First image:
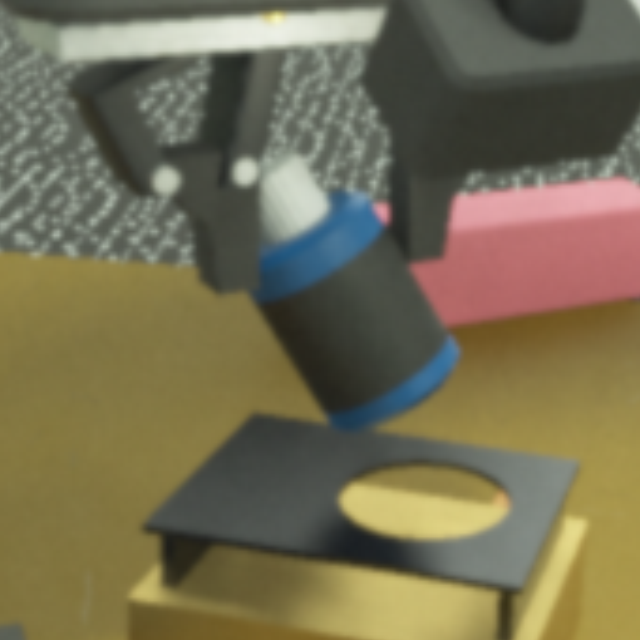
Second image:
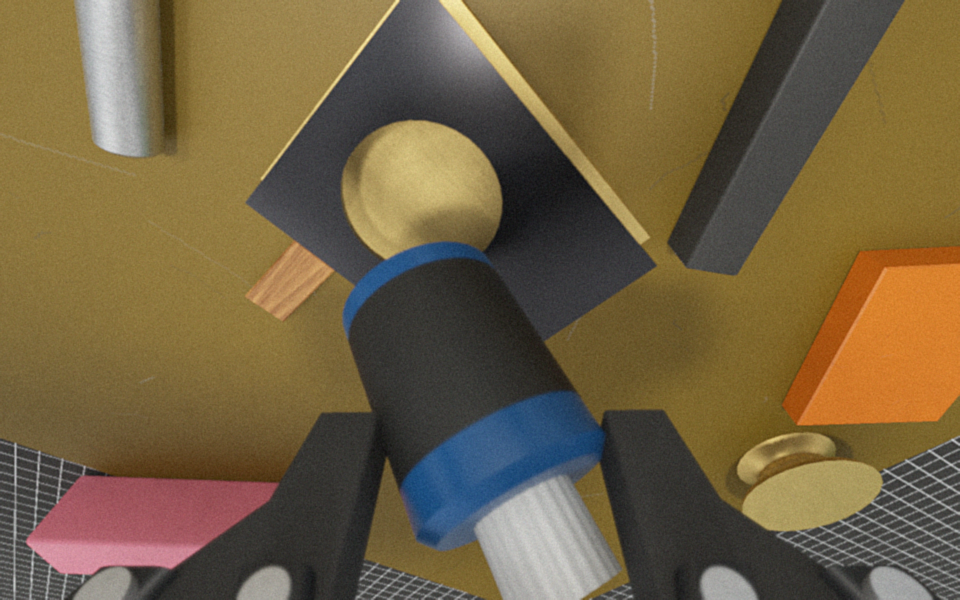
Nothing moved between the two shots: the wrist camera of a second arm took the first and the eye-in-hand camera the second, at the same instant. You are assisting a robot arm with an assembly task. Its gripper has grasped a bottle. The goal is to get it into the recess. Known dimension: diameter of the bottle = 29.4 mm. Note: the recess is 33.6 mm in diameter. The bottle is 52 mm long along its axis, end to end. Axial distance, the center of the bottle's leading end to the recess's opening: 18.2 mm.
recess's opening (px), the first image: [425, 497]
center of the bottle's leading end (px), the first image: [398, 393]
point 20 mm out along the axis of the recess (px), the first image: [429, 403]
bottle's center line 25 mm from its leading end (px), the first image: [335, 289]
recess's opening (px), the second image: [421, 205]
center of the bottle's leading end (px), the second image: [418, 295]
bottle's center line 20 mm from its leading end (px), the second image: [462, 382]
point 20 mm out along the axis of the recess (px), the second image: [407, 251]
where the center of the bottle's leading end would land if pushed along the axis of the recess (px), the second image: [429, 249]
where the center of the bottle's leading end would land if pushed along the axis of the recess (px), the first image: [395, 477]
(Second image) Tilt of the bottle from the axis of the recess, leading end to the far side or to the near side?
near side
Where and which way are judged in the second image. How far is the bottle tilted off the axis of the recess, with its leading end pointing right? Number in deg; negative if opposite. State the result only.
-30
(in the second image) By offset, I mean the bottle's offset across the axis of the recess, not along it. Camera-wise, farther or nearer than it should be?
Farther
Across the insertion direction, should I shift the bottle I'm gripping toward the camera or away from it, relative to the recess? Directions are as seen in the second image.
I should shift it toward the camera.
